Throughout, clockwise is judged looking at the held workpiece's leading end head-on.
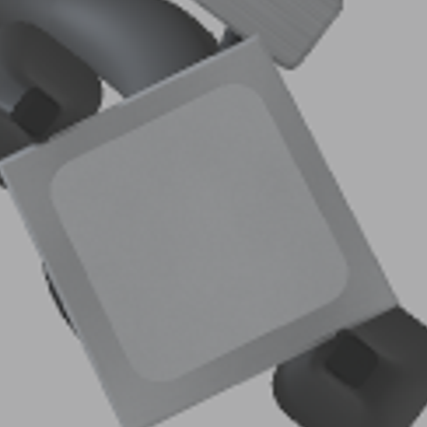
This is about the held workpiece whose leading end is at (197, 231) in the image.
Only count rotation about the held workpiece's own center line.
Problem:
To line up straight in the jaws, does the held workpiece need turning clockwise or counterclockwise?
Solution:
Counterclockwise
